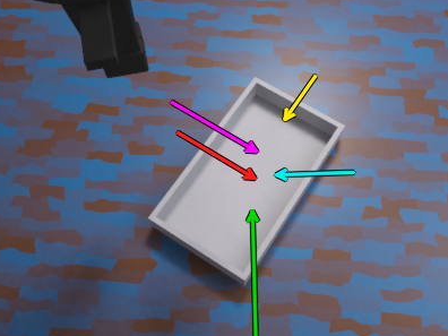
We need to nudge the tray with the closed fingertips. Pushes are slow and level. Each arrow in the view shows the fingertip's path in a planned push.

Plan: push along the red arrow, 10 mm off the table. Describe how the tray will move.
It slides along with almost no turn.
